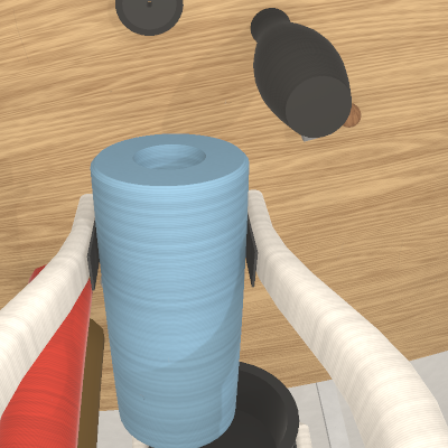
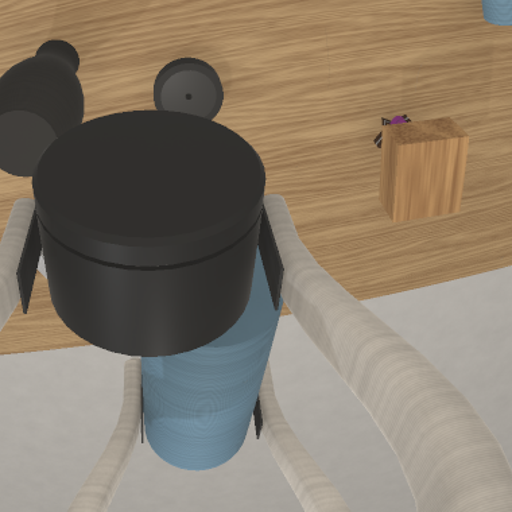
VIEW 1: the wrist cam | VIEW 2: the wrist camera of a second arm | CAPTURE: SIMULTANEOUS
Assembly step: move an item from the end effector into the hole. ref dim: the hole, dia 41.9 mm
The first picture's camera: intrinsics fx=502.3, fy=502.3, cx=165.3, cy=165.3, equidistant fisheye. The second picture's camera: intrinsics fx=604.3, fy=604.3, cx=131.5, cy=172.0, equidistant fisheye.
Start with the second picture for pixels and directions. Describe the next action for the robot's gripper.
Tilt the item's rear end 7° toward the camera, pivoting on its tip. Shift the item 15.3 mm left and 2.9 mm toward the camera. Then slide it straight in.
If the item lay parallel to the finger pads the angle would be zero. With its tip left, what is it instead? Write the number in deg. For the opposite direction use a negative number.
0
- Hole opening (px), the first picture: (224, 416)
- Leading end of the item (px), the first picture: (177, 405)
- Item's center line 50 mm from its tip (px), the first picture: (173, 281)
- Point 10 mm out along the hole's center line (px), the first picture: (226, 399)
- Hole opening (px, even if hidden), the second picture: (150, 277)
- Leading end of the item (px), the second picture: (211, 284)
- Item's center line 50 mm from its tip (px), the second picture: (201, 379)
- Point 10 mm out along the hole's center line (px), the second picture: (150, 304)
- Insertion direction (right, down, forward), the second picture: [-0.03, -0.82, -0.57]
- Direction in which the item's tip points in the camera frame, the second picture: [-0.04, -0.75, -0.66]
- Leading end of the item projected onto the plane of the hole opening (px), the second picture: (212, 270)
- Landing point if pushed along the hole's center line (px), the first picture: (177, 413)
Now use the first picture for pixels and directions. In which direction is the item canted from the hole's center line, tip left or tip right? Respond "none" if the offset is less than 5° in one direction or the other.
none
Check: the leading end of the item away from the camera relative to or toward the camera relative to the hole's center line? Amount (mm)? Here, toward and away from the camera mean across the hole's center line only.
Away, 0.4 mm
